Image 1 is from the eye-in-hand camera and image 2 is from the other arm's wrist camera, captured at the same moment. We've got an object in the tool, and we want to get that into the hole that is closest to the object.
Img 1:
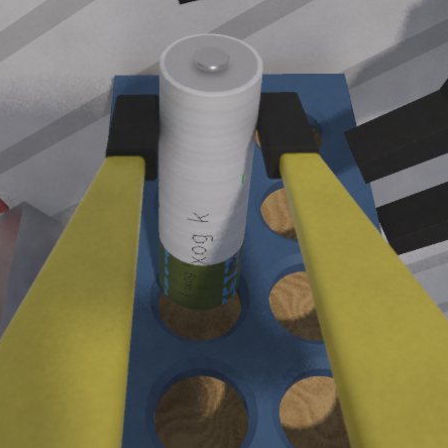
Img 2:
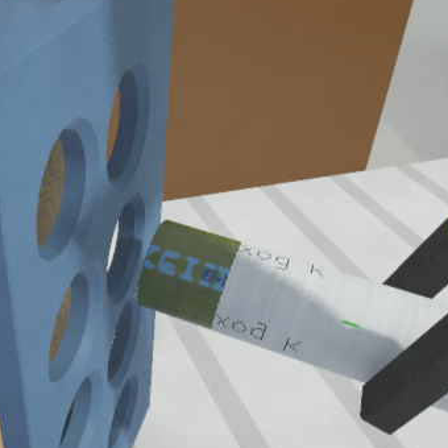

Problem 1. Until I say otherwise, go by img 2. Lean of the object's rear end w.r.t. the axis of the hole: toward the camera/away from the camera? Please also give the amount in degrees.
Away, 2°
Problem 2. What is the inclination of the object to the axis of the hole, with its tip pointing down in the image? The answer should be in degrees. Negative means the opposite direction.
-6
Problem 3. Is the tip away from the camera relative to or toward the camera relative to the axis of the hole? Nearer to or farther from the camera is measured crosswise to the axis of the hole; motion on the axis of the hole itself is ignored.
Away
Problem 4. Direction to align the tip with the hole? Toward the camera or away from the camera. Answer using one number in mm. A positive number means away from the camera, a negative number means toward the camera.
-2
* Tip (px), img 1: (199, 276)
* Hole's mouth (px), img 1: (199, 296)
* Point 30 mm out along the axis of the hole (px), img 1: (199, 231)
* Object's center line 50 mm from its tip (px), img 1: (207, 135)
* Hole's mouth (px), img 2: (127, 249)
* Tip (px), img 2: (152, 262)
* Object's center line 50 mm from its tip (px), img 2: (374, 334)
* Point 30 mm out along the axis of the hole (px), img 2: (256, 276)
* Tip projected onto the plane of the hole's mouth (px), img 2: (127, 256)
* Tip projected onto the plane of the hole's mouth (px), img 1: (198, 288)
